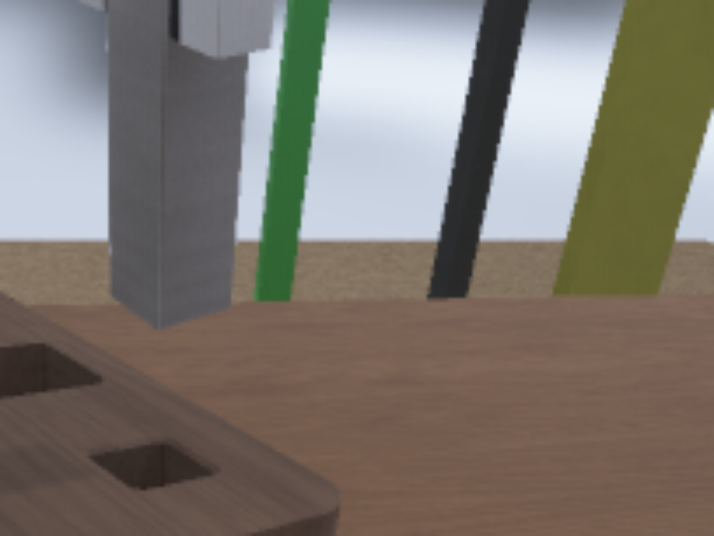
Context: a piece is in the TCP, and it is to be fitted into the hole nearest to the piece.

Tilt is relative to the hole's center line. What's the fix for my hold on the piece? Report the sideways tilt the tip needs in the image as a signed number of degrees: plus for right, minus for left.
-3°
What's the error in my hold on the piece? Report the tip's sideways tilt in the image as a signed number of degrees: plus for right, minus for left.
3°
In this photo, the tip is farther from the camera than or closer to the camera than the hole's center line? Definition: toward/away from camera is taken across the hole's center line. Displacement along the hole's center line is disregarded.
Farther
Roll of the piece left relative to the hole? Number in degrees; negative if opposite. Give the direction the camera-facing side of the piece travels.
-1
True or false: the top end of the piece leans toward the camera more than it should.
True
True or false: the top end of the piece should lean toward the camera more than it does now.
False
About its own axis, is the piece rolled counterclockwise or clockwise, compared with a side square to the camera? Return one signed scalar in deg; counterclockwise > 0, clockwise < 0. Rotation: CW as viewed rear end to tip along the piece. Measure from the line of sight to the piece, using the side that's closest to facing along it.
35
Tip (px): [169, 300]
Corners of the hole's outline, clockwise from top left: [86, 451], [165, 436], [219, 471], [137, 488]
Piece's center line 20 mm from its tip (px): [173, 186]
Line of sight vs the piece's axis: 63°
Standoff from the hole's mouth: 2.9 cm
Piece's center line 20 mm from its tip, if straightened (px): [179, 179]
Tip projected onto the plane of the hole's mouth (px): [157, 455]
